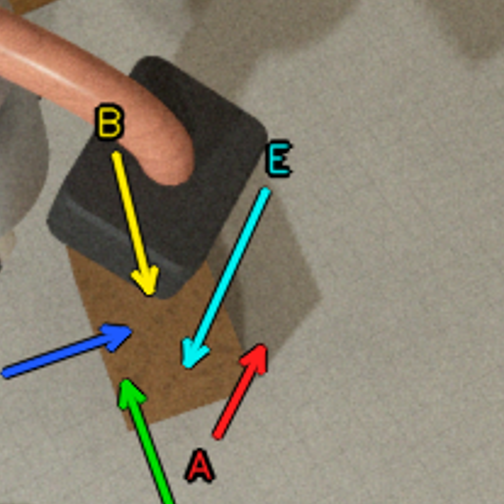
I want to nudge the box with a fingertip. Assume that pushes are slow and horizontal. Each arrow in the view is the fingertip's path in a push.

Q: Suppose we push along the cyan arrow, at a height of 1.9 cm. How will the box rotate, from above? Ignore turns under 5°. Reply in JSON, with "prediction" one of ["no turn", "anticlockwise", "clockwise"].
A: {"prediction": "clockwise"}
